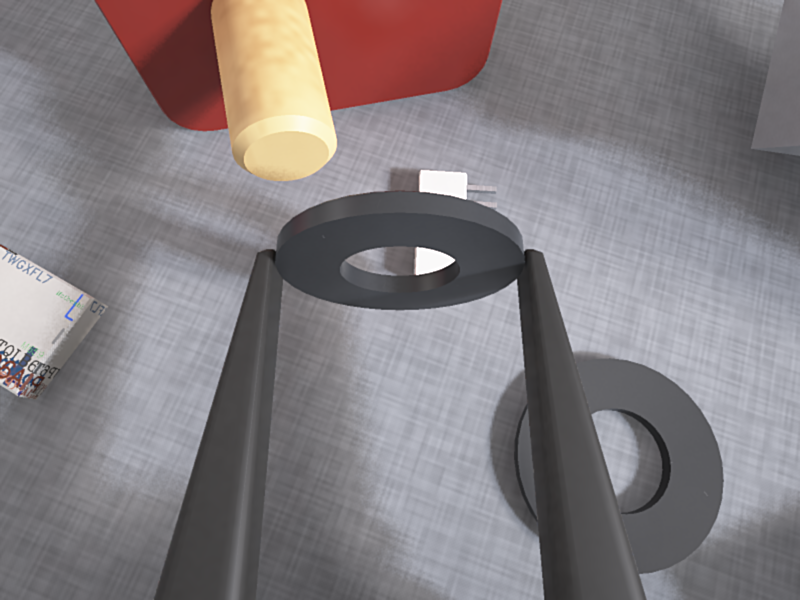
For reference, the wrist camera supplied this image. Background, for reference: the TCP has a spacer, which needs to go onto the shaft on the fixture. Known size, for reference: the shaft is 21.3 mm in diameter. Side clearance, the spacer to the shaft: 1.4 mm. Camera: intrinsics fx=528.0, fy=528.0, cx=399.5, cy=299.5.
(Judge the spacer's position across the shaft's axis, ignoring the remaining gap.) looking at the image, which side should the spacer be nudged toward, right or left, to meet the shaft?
left
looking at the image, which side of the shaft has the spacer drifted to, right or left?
right
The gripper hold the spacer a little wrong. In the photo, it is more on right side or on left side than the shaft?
Right side
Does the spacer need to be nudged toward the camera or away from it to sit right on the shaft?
Toward it
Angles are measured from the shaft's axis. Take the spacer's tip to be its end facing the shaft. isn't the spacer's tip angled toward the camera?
no
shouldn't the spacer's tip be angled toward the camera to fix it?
yes
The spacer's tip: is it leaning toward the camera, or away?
away
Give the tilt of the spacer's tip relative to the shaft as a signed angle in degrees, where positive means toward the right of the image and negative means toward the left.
+13°
